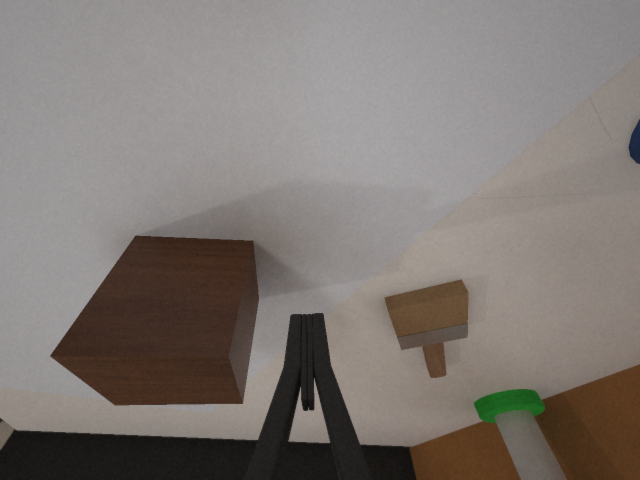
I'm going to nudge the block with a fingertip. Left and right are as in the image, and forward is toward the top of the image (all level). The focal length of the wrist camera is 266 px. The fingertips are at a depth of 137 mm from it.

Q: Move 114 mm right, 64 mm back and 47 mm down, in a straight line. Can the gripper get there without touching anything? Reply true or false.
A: false

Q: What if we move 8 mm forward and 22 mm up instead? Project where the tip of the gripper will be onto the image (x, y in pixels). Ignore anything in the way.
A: [307, 356]

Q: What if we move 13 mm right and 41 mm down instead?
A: [327, 261]

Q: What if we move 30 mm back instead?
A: [309, 348]

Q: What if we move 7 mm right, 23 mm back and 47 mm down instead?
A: [318, 277]

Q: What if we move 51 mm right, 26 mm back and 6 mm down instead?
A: [393, 332]

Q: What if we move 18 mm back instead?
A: [308, 338]
